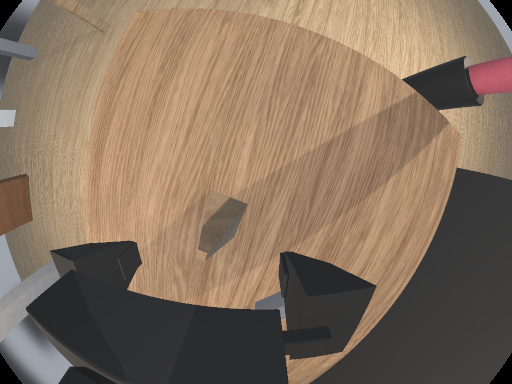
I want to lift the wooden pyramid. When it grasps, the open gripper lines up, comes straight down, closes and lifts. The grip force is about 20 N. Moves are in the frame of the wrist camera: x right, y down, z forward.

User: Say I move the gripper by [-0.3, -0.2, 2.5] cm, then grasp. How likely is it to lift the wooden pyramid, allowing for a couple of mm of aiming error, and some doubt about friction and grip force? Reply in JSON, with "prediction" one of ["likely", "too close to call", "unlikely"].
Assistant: {"prediction": "likely"}

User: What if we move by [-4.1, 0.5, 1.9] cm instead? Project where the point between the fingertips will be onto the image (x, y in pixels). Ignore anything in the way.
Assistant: [156, 253]

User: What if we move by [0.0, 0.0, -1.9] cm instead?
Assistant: [191, 275]

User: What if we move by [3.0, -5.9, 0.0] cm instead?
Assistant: [256, 153]
